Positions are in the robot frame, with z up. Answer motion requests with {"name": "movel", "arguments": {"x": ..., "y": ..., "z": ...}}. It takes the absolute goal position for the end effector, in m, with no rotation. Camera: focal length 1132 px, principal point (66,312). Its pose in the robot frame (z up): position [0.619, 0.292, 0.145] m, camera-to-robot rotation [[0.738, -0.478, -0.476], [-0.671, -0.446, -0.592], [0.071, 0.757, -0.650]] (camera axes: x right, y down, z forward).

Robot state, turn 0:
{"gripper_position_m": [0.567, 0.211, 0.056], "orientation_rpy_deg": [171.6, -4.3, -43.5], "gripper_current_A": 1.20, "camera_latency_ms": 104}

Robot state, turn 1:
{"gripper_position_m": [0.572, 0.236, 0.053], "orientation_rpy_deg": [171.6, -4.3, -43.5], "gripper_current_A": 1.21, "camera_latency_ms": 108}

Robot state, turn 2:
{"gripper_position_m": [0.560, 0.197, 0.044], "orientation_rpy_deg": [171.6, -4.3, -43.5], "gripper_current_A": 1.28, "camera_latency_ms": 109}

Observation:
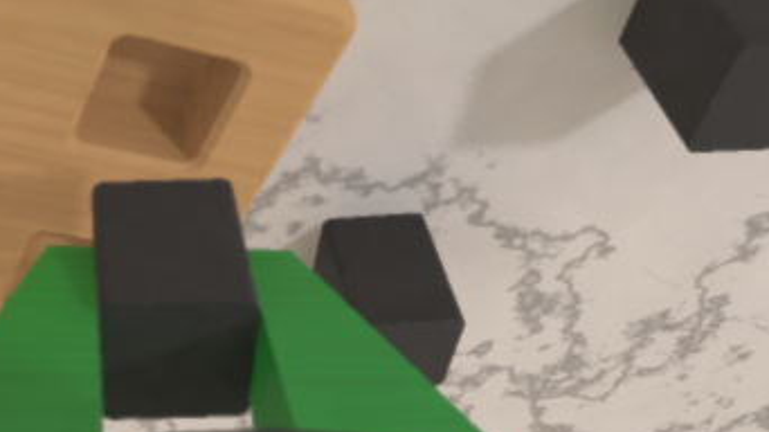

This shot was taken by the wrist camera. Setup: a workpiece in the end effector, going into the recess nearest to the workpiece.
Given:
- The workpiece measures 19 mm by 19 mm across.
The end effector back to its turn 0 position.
{"name": "movel", "arguments": {"x": 0.567, "y": 0.211, "z": 0.056}}
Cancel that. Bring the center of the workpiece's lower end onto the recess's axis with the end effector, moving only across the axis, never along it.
{"name": "movel", "arguments": {"x": 0.565, "y": 0.201, "z": 0.044}}
